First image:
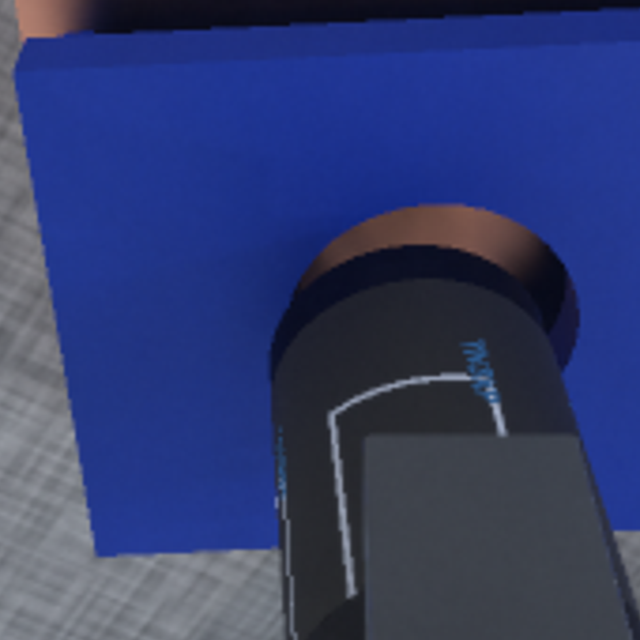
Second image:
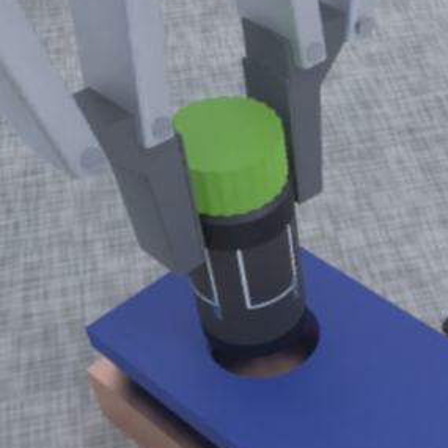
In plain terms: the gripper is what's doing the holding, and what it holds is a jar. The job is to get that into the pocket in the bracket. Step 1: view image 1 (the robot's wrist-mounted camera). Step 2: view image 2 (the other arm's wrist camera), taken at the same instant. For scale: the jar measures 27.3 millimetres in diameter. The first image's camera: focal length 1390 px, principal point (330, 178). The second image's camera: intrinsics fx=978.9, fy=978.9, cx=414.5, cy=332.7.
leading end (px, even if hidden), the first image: (405, 345)
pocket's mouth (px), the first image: (432, 330)
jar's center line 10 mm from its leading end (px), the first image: (418, 413)
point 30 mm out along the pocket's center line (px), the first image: (465, 545)
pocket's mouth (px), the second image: (263, 335)
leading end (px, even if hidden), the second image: (255, 322)
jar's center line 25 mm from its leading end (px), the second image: (243, 255)
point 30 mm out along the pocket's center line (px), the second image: (249, 249)
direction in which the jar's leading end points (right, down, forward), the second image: [-0.01, 0.64, 0.77]
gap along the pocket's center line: 2.6 mm
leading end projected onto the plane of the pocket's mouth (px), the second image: (256, 329)
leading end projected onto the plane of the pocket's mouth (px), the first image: (403, 329)
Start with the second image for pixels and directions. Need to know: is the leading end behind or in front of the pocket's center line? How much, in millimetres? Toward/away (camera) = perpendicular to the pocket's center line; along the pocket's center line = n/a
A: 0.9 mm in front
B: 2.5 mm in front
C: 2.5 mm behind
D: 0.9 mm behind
C
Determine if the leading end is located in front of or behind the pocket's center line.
behind
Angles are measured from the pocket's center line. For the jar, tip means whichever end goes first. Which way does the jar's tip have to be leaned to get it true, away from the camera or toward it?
Toward
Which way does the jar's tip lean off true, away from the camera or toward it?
Away
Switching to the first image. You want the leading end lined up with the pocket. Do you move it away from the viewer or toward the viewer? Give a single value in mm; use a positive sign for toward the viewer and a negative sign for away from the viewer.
-0.5
